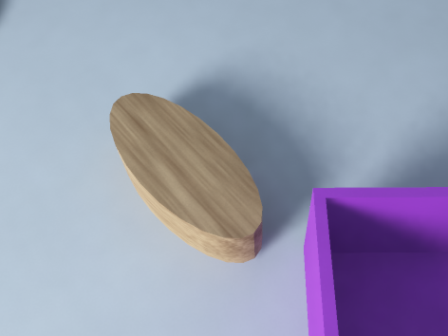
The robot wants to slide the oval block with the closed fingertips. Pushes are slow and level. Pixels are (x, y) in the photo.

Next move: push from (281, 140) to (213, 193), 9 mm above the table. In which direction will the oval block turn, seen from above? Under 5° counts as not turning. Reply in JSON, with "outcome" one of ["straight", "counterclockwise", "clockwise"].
{"outcome": "clockwise"}
